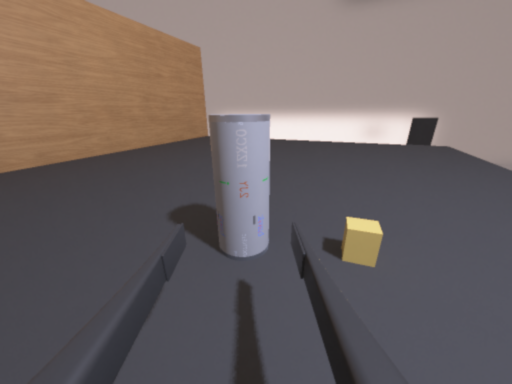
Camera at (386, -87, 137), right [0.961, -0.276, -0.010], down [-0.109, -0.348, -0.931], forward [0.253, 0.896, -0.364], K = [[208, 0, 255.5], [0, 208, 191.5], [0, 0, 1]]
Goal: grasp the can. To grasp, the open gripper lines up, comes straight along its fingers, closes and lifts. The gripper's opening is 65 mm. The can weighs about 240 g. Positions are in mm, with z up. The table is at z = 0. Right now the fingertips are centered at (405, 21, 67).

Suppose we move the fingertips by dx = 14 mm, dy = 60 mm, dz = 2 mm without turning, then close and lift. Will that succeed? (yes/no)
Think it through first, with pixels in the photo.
Open fingertips: (203, 193) and (276, 192)
Their height above the table: 69 mm
Way in: clear.
The fingers overlap it by 6 mm from their tips.
They only catch its edge, so the first finger pushes it aside.
Answer: no

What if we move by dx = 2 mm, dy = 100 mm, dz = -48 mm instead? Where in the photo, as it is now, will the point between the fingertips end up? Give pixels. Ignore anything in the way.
(224, 223)

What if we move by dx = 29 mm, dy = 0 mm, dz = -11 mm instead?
(281, 240)

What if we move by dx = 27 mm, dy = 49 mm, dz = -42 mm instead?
(257, 240)
